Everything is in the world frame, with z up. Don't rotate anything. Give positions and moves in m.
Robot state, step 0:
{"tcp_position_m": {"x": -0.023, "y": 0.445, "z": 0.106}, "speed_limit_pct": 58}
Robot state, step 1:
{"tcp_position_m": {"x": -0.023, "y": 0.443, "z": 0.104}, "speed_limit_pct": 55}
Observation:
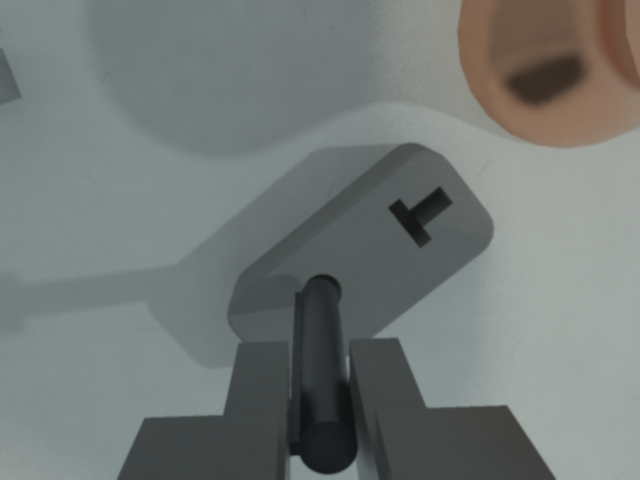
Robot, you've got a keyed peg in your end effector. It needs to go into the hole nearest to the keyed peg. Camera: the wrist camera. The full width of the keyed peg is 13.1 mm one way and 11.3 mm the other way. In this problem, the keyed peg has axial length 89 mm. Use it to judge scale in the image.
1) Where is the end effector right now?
{"x": -0.023, "y": 0.443, "z": 0.104}
